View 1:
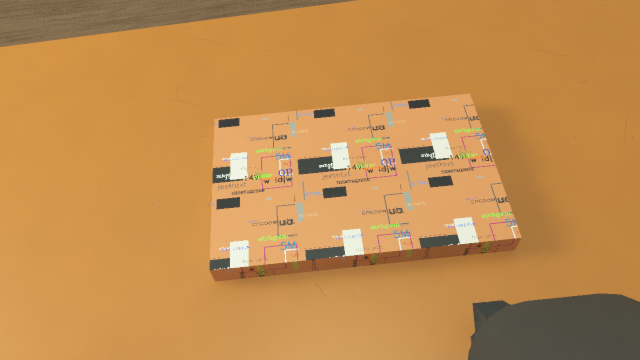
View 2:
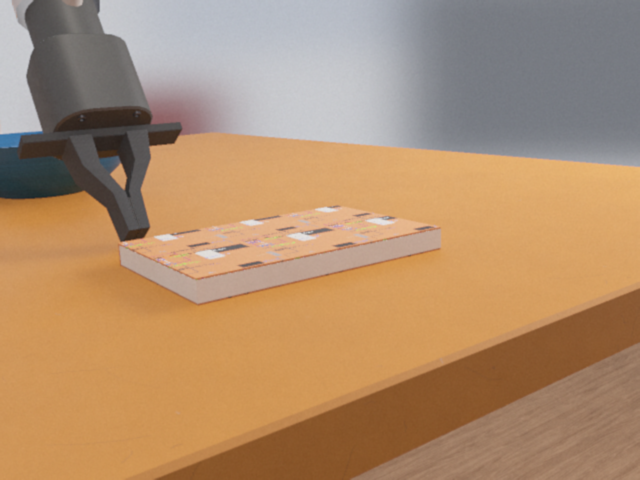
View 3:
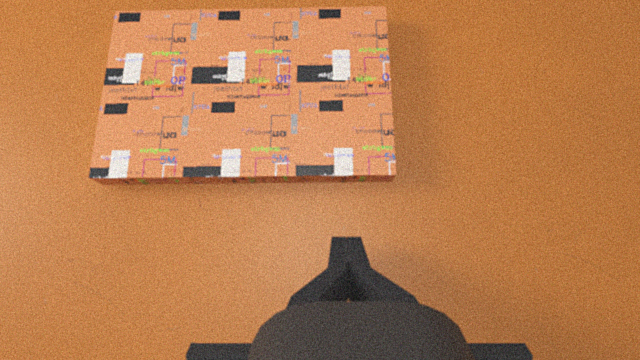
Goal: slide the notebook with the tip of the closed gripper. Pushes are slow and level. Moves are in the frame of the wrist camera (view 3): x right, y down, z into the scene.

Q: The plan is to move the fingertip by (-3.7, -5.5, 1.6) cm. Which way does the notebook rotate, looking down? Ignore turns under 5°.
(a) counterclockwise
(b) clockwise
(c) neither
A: c

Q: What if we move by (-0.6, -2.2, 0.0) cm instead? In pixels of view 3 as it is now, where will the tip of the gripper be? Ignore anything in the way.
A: (332, 207)

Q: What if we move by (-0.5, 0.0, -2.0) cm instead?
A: (337, 263)
